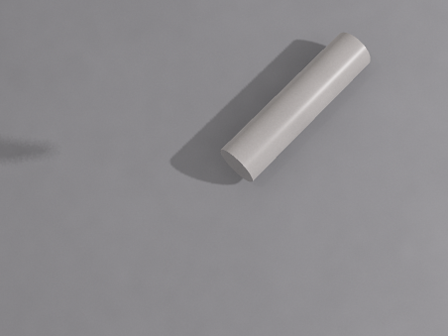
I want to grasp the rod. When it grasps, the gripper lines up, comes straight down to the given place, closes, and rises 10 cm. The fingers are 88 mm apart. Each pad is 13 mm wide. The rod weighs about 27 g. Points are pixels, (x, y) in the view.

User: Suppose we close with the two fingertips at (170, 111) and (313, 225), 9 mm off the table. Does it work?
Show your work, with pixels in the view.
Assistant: Way in: clear.
The fingers overlap it by 12 mm from their tips.
Width at the pads: 20 mm
Once gripped, the pads press on it head-on.
Weight: about 27 g
Center of mass: (296, 105), 41 mm horizontally from the middle of where it's gripped
The pads can hold that.
Answer: Yes
